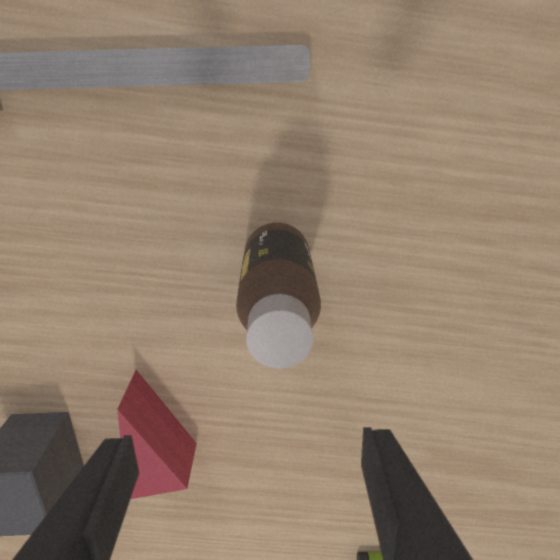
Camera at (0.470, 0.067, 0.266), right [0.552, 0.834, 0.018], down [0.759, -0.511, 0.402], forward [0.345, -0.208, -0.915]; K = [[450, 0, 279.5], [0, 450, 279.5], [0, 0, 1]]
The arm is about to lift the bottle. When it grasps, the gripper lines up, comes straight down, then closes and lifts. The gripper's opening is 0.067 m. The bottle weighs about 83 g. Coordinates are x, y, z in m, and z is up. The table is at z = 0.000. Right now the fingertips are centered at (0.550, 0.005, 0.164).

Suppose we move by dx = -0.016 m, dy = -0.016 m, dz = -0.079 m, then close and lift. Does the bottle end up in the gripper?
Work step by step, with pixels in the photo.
Open fingertips: (133, 314) and (281, 310)
Their height above the table: 0.085 m
Way in: a finger hits the bottle at (283, 315).
Answer: No

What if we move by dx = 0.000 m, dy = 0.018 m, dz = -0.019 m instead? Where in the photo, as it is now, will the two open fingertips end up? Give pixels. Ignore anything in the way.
(195, 385) and (400, 379)

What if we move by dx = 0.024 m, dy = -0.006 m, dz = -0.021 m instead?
(184, 457) and (370, 451)
